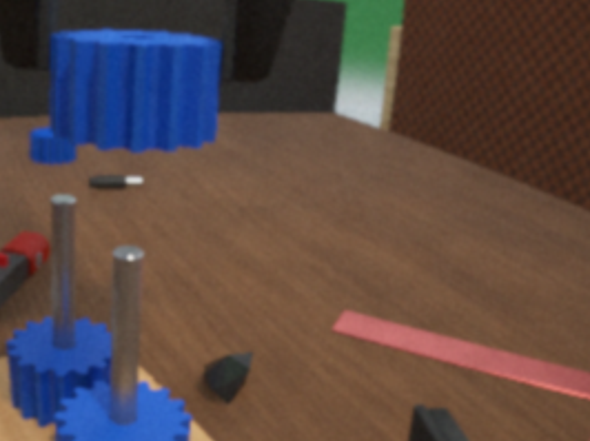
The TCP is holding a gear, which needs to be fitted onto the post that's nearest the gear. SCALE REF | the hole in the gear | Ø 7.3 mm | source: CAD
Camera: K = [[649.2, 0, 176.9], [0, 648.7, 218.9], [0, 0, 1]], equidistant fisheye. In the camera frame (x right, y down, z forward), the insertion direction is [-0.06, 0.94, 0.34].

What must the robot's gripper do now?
It's lined up and straight, so slide it straight on.

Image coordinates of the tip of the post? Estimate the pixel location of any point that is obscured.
(128, 251)

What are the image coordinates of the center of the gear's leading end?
(133, 131)

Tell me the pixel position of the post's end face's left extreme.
(114, 250)

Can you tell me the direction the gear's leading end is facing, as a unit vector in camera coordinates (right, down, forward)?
[-0.06, 0.93, 0.35]

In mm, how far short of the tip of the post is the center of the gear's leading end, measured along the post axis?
26.7 mm

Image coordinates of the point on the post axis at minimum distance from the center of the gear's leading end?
(133, 131)

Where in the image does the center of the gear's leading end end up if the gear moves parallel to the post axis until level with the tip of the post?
(128, 250)
